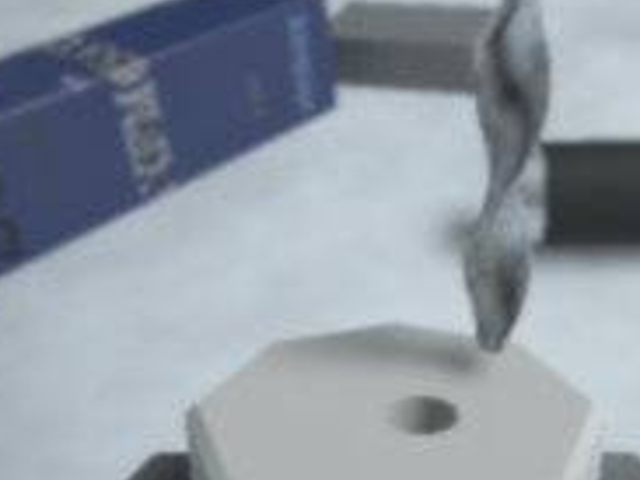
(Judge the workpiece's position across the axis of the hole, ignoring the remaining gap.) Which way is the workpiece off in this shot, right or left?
It's off to the right.

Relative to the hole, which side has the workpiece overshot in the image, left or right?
Right

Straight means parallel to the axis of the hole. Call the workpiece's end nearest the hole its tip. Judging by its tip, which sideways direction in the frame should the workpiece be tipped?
Right

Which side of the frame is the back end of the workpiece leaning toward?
Right

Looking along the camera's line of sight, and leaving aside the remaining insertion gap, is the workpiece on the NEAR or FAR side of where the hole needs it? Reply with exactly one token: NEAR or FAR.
FAR

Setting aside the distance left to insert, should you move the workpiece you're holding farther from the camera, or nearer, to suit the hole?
Nearer

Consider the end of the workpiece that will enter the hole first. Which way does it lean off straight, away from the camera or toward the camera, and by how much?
Away from the camera, 3.2°
